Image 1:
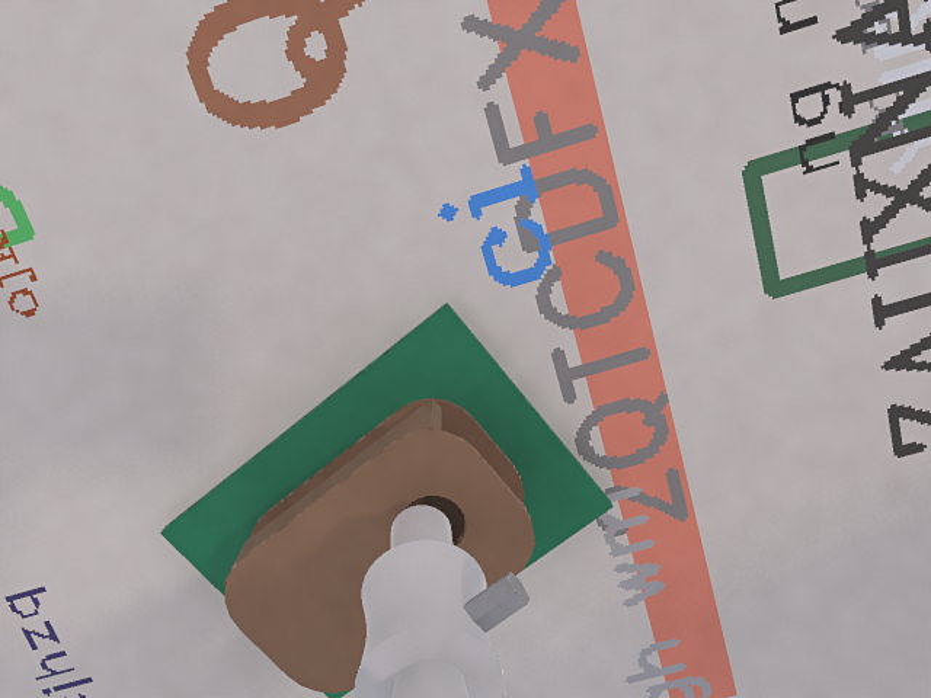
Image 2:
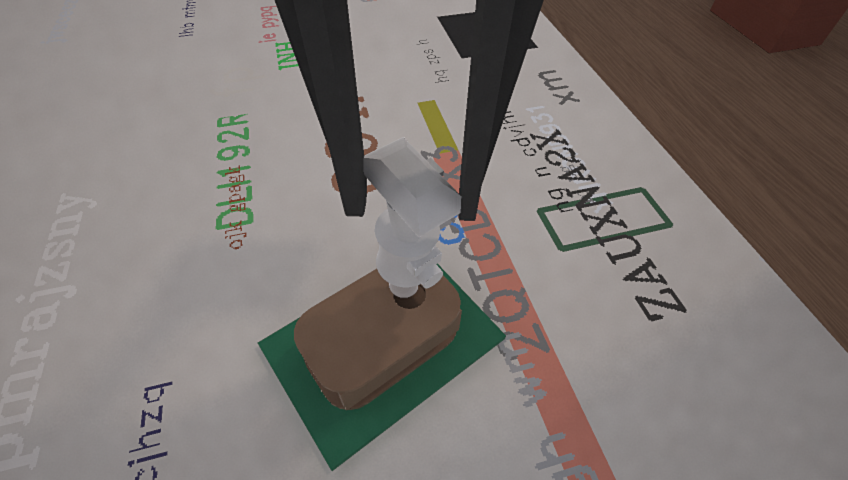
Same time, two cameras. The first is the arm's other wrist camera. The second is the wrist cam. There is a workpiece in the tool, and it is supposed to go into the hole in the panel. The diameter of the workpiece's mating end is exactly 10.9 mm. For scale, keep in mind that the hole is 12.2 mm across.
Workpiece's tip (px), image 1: (420, 529)
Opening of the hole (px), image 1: (432, 525)
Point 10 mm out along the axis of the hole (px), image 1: (432, 554)
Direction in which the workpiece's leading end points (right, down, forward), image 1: [-0.06, -0.34, 0.94]
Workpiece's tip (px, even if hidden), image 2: (403, 285)
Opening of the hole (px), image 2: (409, 294)
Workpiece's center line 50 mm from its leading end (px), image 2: (409, 202)
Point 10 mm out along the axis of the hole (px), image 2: (409, 279)
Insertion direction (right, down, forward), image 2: [-0.01, 0.62, 0.79]
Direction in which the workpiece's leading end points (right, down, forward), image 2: [-0.07, 0.55, 0.83]
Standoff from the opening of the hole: 4 mm
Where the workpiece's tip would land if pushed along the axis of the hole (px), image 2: (404, 290)
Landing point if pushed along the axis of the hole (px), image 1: (421, 518)
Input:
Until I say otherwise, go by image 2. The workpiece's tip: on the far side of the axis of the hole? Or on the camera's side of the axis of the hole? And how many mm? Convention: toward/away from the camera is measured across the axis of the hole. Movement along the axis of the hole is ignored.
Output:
Far side, 2 mm
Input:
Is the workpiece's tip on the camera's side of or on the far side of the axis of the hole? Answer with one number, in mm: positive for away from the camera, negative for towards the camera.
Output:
2
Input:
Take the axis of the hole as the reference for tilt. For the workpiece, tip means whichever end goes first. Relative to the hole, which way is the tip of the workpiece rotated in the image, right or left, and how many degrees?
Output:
Left, 3 degrees
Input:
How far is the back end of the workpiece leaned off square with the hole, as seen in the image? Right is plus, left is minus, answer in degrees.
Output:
3°
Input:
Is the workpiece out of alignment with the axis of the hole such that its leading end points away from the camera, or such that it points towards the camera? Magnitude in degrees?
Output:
Away, 5°
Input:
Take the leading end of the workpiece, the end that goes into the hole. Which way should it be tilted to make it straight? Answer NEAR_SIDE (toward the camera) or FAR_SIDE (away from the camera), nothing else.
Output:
NEAR_SIDE
